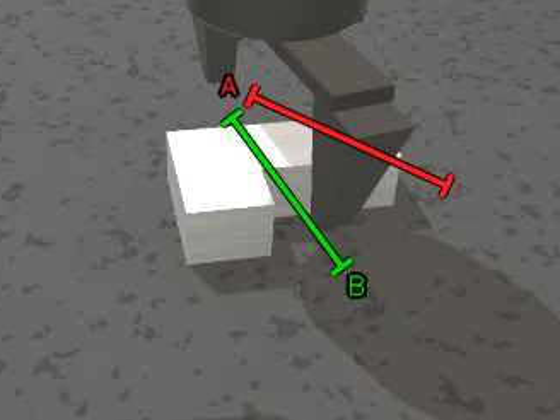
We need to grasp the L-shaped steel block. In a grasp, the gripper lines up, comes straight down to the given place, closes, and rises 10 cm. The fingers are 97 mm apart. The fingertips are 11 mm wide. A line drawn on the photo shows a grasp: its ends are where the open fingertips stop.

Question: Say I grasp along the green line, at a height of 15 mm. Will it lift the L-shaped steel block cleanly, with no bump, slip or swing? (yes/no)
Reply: yes
